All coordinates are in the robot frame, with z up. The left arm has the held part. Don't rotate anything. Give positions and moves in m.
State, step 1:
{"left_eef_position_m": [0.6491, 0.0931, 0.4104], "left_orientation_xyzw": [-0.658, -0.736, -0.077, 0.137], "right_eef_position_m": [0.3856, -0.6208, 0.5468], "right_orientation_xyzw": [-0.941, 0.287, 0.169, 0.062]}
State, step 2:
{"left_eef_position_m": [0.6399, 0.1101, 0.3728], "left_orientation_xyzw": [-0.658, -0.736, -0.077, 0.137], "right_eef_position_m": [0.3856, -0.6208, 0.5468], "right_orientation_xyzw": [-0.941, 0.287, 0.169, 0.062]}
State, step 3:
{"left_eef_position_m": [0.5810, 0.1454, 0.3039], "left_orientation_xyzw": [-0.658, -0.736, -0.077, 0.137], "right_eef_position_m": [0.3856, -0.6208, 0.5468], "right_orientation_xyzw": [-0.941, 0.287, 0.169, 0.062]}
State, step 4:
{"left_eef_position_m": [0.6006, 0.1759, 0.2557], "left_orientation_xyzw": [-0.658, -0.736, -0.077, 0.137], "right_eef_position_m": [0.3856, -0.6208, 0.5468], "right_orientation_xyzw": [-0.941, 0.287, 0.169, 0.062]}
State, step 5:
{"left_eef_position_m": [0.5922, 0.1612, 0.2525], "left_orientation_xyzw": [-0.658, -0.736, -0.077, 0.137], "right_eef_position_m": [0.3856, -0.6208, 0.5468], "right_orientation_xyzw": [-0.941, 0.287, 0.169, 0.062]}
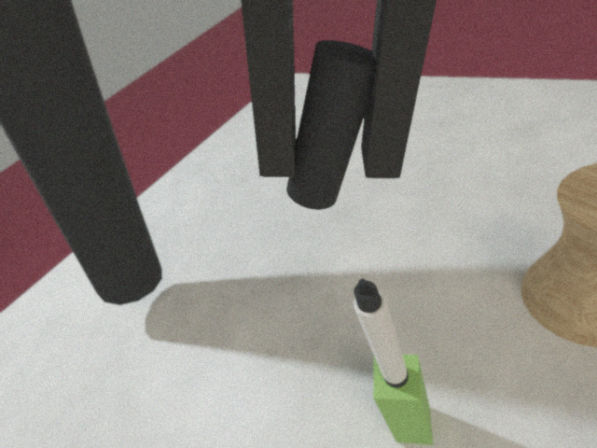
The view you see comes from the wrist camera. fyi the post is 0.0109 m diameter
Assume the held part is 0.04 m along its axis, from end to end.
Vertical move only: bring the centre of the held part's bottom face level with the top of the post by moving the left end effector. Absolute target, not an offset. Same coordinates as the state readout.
[0.5922, 0.1612, 0.1983]
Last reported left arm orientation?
[-0.658, -0.736, -0.077, 0.137]
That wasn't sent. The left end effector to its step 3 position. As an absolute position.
[0.5810, 0.1454, 0.3039]
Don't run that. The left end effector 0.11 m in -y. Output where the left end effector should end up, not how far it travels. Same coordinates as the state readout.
[0.5922, 0.0512, 0.2525]
